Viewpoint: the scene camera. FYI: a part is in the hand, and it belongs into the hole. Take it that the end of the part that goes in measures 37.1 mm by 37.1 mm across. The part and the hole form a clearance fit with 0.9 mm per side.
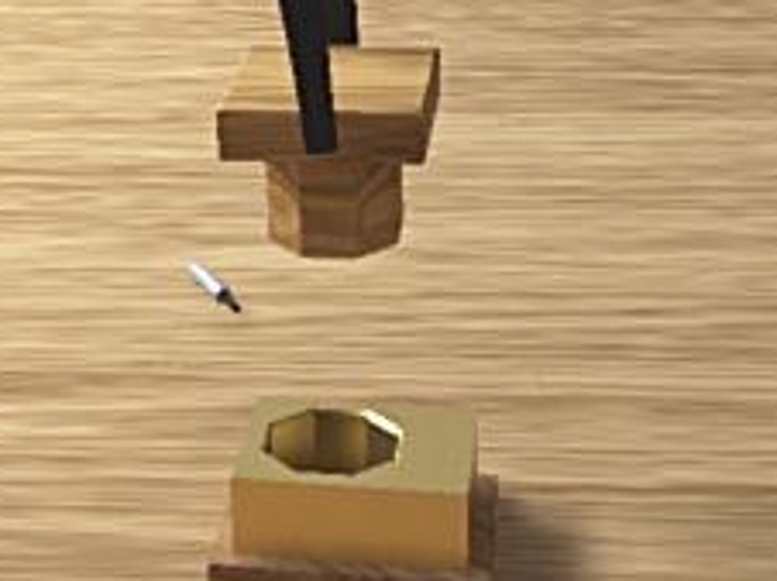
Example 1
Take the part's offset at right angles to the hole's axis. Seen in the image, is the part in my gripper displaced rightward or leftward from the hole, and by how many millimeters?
Rightward, 2 mm

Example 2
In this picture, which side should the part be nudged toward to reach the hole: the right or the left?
It should be nudged toward the left.
